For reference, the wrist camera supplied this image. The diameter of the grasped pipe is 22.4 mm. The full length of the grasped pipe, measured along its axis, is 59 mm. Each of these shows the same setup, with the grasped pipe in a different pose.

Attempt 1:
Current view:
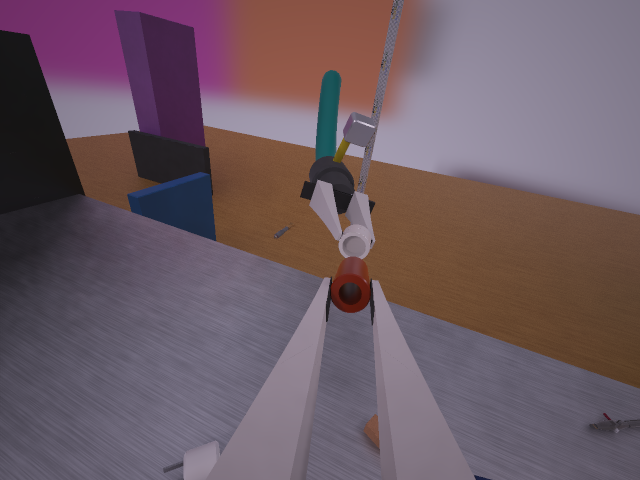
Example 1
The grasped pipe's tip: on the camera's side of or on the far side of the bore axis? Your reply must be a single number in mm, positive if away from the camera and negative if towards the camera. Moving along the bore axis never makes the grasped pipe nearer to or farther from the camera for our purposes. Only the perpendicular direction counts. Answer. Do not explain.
-10

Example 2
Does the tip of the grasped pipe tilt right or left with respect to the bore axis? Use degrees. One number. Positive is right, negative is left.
-1.0

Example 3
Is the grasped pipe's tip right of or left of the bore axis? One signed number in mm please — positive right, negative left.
+5
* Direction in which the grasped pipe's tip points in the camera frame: [0.15, -0.10, 0.98]
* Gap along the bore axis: 65 mm

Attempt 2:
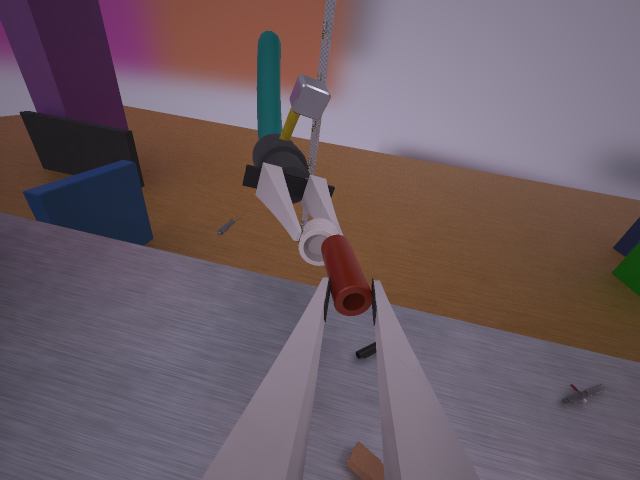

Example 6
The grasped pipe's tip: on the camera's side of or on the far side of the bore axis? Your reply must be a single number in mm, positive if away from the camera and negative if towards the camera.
-3

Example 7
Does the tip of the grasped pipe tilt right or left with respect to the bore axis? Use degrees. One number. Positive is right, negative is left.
-9.0

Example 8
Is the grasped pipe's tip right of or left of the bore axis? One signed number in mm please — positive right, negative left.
+13
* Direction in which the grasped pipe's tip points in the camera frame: [-0.12, -0.48, 0.87]
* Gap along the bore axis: 4 mm

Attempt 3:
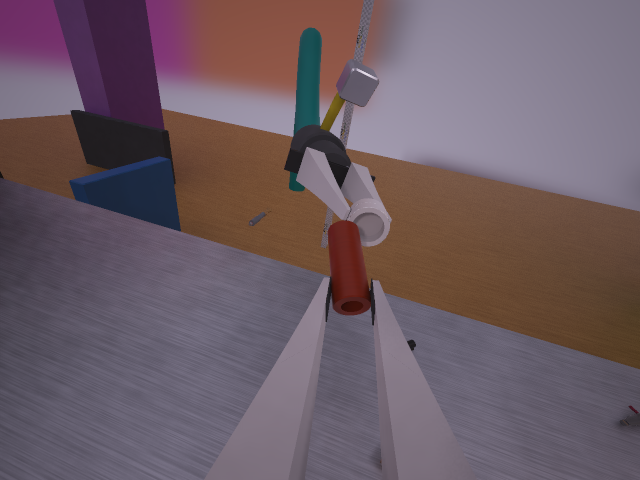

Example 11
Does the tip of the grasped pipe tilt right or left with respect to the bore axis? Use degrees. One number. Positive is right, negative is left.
-7.1

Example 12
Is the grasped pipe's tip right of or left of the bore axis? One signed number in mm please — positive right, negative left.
-18
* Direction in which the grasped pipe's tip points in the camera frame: [-0.03, -0.73, 0.68]
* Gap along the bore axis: 9 mm

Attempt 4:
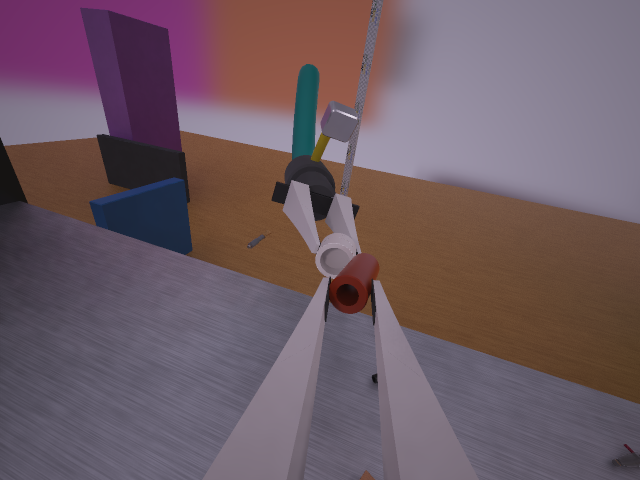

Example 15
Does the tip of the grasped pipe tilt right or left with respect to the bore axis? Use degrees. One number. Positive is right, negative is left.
+9.7

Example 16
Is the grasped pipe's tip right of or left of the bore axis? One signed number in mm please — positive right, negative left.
+23
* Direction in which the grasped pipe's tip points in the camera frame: [0.31, -0.16, 0.94]
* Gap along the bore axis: 5 mm

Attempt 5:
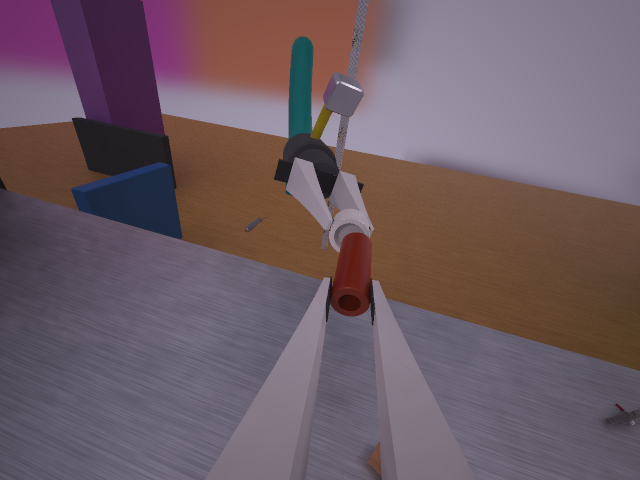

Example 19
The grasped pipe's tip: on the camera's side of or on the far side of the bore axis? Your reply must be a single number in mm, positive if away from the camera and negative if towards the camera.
+2

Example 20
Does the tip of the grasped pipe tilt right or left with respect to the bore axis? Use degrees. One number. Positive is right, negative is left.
+3.4

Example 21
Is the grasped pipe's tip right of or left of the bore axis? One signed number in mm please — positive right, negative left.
+6
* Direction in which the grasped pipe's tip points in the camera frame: [0.18, -0.52, 0.83]
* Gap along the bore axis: 10 mm

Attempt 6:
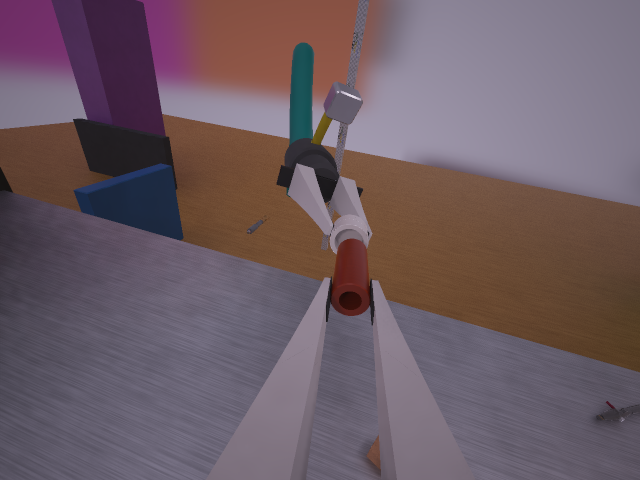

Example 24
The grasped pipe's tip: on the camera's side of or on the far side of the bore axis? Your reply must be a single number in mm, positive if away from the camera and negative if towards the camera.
0

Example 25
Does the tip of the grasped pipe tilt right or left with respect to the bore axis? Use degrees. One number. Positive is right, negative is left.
0.0

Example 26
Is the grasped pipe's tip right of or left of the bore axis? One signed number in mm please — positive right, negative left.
+3
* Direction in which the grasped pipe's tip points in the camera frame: [0.13, -0.41, 0.90]
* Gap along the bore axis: 18 mm

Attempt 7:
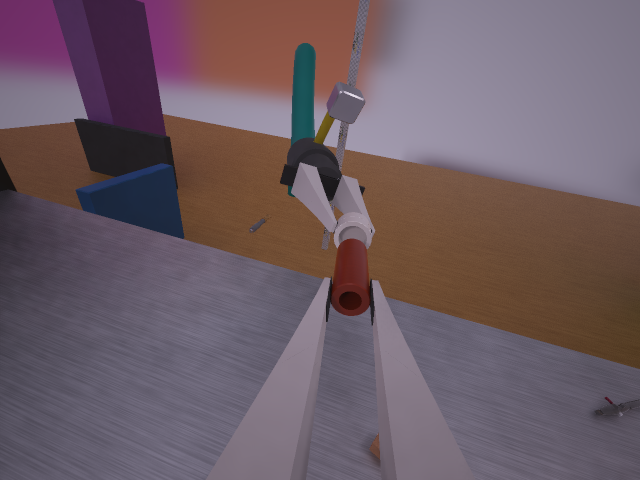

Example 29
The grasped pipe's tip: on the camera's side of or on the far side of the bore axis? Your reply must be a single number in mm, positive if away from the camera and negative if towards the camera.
0

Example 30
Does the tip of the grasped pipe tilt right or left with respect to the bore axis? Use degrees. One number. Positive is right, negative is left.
0.0

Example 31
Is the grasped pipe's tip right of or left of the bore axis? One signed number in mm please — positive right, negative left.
0
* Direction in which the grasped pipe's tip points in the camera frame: [0.13, -0.41, 0.90]
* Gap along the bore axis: 24 mm

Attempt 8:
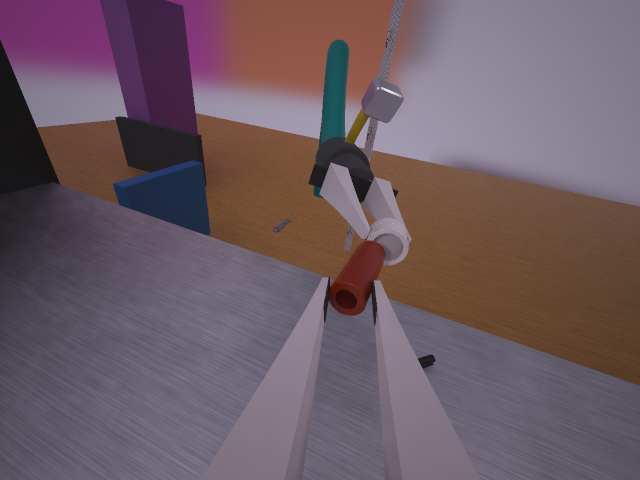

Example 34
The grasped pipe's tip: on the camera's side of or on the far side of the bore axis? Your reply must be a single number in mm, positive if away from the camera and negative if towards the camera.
+1

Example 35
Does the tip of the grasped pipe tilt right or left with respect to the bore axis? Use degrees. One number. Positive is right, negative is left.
+10.5

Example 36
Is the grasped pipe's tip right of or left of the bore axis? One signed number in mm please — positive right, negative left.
-12
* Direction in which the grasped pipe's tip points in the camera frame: [0.39, -0.38, 0.84]
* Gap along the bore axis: 10 mm
